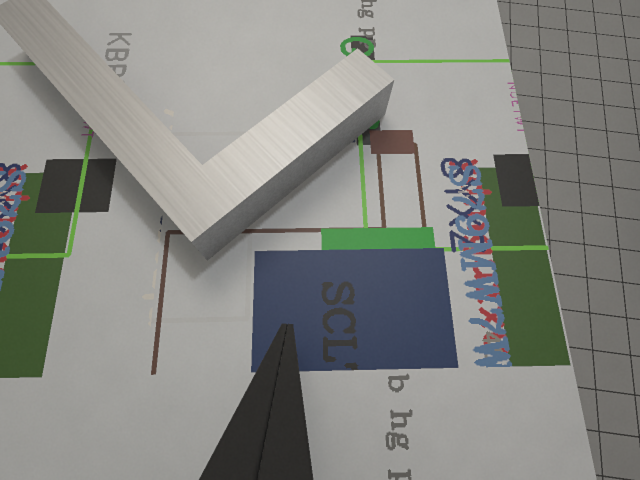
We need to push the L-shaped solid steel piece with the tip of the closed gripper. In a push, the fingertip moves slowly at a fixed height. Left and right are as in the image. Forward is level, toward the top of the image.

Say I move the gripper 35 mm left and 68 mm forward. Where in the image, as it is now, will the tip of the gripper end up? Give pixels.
[210, 174]

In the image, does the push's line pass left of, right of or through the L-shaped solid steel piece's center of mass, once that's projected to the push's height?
Through it

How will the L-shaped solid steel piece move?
It slides along with almost no turn.

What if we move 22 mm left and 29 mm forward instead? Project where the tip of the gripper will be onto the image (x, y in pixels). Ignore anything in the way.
[235, 260]

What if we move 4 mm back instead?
[287, 346]

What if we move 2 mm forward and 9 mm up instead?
[287, 328]
